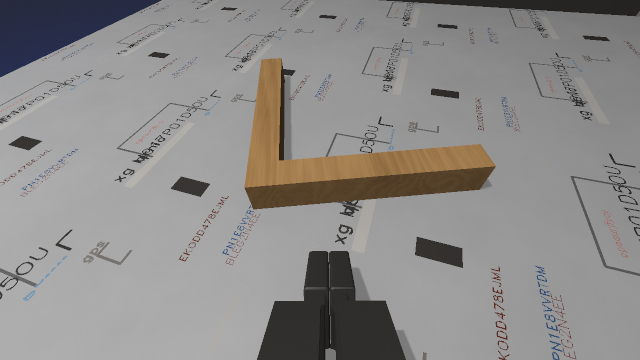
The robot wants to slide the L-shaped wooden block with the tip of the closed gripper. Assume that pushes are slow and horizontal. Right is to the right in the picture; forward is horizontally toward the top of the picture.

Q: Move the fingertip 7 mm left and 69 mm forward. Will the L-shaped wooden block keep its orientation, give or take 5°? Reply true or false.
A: true

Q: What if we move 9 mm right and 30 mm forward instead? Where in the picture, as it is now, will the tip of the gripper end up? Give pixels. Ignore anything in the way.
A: [344, 218]

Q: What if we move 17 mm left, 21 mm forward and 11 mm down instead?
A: [297, 245]

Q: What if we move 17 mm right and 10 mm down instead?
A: [365, 282]

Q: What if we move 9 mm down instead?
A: [329, 282]

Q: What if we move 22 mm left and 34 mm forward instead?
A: [287, 212]
